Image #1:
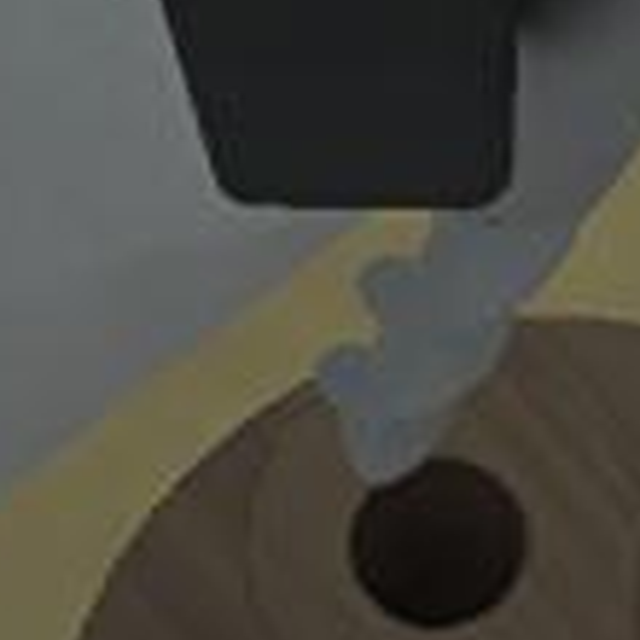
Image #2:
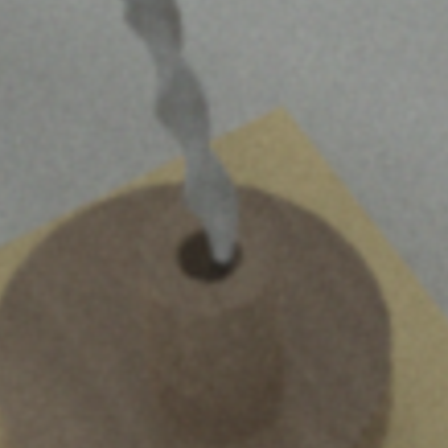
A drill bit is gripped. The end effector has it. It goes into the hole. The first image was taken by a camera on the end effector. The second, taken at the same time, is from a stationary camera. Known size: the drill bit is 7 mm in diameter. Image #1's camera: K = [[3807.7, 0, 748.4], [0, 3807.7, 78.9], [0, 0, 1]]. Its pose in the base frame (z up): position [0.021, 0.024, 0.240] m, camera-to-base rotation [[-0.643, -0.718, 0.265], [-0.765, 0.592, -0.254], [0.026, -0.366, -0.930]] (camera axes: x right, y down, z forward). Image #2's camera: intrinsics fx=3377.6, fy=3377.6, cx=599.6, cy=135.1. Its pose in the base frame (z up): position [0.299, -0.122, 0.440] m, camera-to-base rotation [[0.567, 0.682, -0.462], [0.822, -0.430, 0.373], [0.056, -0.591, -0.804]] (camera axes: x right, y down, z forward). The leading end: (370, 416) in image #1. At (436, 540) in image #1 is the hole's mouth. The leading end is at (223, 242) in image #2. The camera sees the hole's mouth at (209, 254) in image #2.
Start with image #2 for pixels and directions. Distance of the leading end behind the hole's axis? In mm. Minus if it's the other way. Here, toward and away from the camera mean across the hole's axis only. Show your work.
Image #2: leading end at (223, 242), hole at (209, 254)
Image #1: leading end at (370, 416), hole at (436, 540)
Let g be the gap along the axis, d the offset away from image #2's camera, and s the offset to the right in image #2
s ≈ 2.0 mm
In image #2 it looks 1.5 mm out along the axis: 0.56 g + 0.83 d = 1.5
In image #1 it looks 6.5 mm out along the axis: 0.26 g - 0.97 d + 0.01 s = 6.5
Solving: g = 9.0 mm, d = -4.3 mm
Answer: -4.3

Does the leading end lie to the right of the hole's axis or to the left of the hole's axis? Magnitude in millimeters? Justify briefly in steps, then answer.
Leading end at (223, 242), hole at (209, 254)
Gap along the axis ≈ 9.0 mm
Pushed straight in, it lands at (225, 279)
Its miss has a component of 14.6 px to the right
Scale that way ≈ 7.32 px/mm
Offset = 14.6 / 7.32 = 2.0 mm
Answer: right, 2.0 mm

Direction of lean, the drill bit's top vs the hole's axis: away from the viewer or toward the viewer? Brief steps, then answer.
If it were straight, the drill bit would be seen about 35° from end-on
It's seen about 42° from end-on
Its top leans 42 - 35 = 7° away from the viewer, so its leading end points toward the viewer
Answer: away

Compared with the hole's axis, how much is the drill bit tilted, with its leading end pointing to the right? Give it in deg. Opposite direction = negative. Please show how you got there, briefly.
Leading end at (223, 242)
30 mm back along its center line: (176, 93)
If it were straight, that would be at (215, 109)
The difference has a component of 38.0 px to the left
At about 7.86 px/mm, that's 38.0 / 7.86 = 4.8 mm
Its top leans asin(4.8 / 30) = 9° that way, so its leading end points to the right
Answer: 9

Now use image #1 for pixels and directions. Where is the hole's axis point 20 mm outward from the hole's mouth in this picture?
(414, 428)

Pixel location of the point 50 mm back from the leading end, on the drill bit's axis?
(529, 139)

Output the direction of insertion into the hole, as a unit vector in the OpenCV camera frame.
[-0.03, 0.37, 0.93]

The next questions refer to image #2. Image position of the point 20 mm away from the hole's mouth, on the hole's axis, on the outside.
(204, 170)

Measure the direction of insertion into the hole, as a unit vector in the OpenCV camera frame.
[-0.06, 0.59, 0.80]

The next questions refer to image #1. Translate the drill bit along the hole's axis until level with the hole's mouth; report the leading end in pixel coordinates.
(382, 466)

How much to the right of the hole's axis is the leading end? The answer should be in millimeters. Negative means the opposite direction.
-1.9
